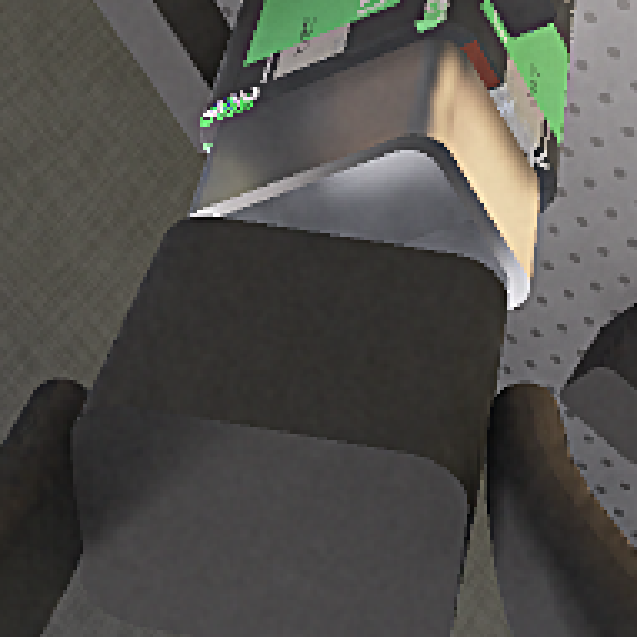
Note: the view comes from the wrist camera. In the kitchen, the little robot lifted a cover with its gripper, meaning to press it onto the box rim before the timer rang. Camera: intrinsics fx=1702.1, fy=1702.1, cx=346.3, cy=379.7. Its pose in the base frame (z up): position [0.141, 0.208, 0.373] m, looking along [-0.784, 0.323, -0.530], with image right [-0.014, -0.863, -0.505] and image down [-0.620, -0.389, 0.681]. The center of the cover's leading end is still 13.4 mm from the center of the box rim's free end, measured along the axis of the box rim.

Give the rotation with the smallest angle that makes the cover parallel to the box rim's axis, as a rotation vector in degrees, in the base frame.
[3, -4, -2]
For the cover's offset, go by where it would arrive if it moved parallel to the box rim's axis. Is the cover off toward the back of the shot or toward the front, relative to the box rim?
Toward the back
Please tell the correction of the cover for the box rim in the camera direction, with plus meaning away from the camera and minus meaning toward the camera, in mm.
-2.0 mm
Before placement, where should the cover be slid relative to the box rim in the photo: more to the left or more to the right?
It should be slid more to the right.
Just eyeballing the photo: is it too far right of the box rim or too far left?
It's too far left.
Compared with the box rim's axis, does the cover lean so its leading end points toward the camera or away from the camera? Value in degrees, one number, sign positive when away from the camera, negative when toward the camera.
4
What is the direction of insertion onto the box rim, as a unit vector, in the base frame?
[-0.11, 0.37, -0.92]
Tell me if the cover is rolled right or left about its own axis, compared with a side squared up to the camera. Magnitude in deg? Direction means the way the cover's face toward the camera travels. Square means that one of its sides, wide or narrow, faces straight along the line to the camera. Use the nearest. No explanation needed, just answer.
Left, 11°
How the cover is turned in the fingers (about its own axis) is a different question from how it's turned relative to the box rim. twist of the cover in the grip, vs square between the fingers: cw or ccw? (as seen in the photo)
cw
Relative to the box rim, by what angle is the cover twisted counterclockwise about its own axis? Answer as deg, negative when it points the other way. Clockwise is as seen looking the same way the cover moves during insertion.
-32
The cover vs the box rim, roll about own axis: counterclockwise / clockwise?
Clockwise
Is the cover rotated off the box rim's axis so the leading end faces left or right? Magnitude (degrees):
Right, 3°
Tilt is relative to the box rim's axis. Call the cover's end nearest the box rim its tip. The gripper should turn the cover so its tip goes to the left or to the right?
So the tip goes to the left.
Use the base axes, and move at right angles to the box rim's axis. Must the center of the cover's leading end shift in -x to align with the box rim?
No
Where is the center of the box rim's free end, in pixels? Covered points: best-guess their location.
(356, 260)
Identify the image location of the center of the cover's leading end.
(328, 346)
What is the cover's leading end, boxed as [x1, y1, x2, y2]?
[159, 205, 515, 475]
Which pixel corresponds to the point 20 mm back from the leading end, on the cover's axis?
(291, 461)
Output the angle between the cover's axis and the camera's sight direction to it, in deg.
41°
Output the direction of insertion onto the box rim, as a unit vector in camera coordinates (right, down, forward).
[0.15, -0.70, 0.70]
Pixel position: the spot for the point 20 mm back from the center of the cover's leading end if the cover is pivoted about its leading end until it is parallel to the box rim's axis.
(300, 472)
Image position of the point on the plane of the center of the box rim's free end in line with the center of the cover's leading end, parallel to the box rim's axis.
(345, 270)
